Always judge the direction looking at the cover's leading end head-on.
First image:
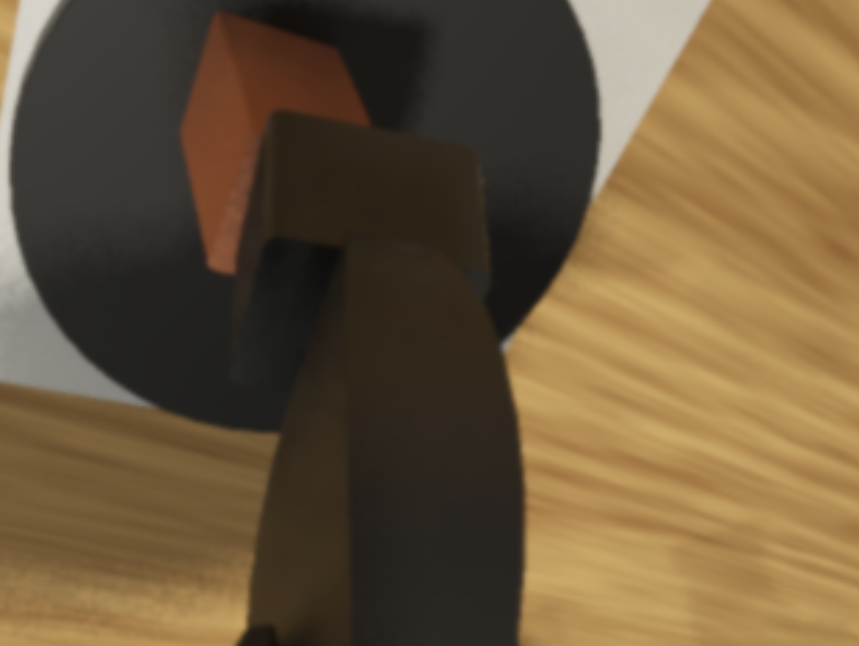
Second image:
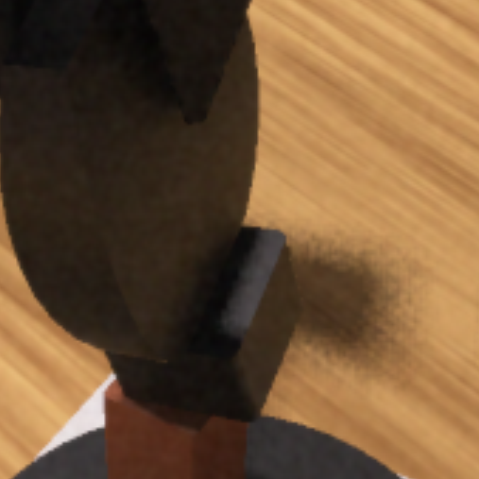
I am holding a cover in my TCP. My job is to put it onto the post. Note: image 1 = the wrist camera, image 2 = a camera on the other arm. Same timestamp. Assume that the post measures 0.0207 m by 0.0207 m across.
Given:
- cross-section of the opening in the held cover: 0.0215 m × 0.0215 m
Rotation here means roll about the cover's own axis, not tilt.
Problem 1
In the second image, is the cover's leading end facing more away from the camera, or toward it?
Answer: away
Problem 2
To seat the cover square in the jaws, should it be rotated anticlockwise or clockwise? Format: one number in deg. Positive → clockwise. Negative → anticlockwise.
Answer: 16
